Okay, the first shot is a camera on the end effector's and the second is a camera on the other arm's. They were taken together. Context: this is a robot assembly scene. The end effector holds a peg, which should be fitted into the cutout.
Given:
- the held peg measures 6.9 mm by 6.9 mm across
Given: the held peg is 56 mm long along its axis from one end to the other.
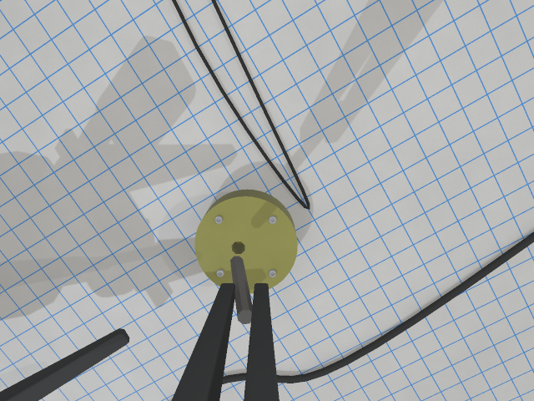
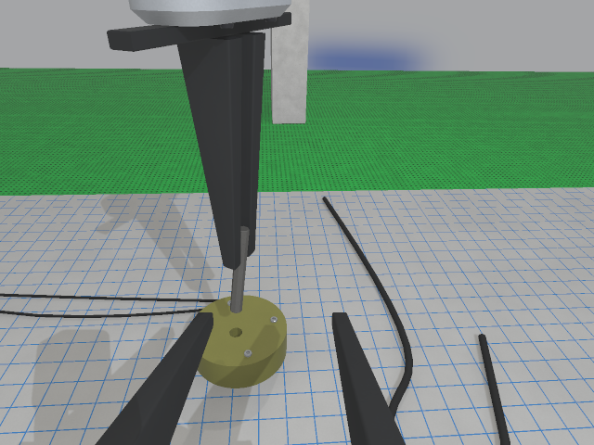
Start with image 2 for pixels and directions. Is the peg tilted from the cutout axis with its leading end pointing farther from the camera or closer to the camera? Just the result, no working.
Closer
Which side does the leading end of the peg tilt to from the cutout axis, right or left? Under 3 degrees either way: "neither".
Left
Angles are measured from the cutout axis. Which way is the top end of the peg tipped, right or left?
It's tipped right.
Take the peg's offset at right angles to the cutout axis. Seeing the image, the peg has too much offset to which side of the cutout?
The right
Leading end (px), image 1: (236, 261)
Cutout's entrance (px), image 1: (238, 247)
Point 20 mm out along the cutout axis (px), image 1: (235, 260)
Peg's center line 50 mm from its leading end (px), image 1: (244, 309)
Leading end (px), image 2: (235, 310)
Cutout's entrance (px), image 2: (235, 332)
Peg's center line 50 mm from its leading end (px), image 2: (242, 237)
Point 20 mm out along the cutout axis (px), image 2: (234, 309)
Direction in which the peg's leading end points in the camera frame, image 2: [-0.13, 0.90, 0.42]
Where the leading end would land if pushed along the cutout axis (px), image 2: (237, 332)
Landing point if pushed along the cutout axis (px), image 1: (239, 249)
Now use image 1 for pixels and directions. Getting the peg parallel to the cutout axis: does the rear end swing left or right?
Left
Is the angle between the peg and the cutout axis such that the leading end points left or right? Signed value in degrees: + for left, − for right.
9
